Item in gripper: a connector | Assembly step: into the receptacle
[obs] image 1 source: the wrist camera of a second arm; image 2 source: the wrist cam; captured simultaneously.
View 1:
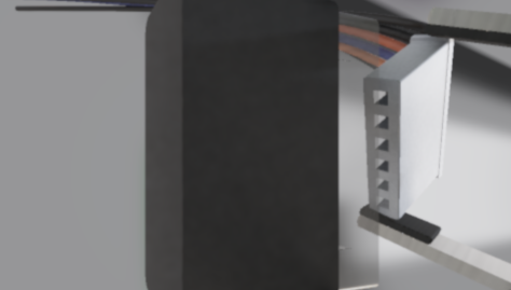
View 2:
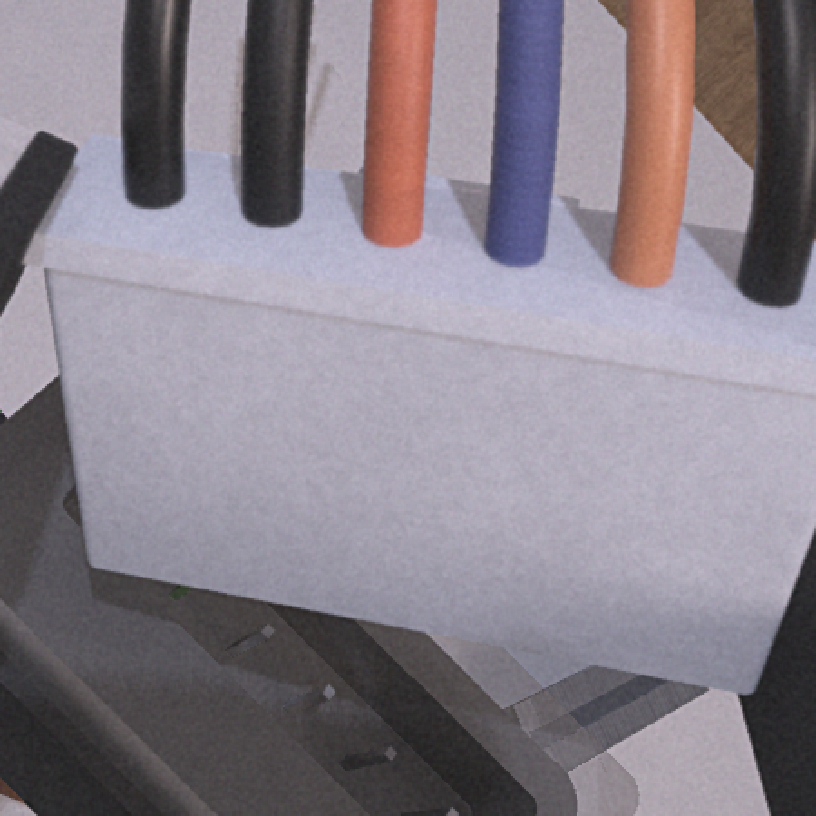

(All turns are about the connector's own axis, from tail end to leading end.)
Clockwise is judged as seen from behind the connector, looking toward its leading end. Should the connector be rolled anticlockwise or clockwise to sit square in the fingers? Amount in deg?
8 degrees anticlockwise
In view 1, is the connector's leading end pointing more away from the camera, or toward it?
Toward
